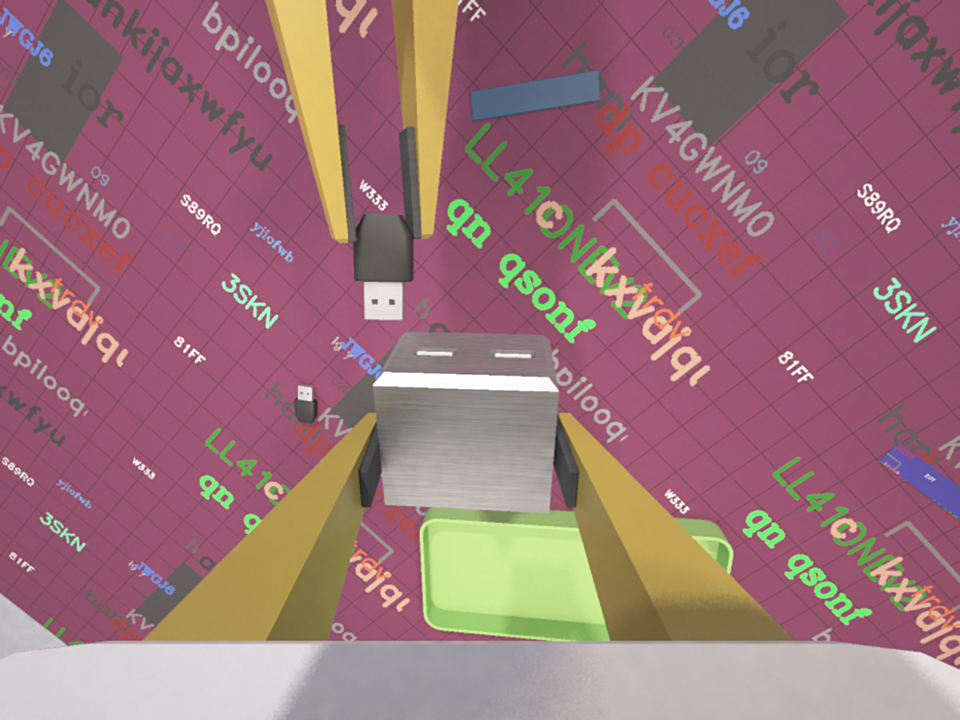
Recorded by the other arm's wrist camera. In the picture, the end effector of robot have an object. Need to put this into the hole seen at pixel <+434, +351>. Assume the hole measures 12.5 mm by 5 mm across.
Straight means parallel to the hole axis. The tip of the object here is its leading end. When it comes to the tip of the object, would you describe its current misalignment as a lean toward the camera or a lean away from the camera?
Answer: Toward
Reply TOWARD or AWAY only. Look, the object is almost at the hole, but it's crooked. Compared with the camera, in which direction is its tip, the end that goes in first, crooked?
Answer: TOWARD
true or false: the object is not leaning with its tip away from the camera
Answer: true
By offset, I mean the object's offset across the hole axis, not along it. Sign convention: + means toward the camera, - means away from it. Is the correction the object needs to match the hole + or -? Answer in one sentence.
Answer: The correction is +.
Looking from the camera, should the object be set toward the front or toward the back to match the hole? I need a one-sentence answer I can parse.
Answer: It should be set toward the front.
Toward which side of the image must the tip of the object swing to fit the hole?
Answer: Right
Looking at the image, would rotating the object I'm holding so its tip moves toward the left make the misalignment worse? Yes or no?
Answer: Yes
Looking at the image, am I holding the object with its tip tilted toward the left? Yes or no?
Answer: Yes
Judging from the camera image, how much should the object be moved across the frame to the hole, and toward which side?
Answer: 13.8 mm toward the right
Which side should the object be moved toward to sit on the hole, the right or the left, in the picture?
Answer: right
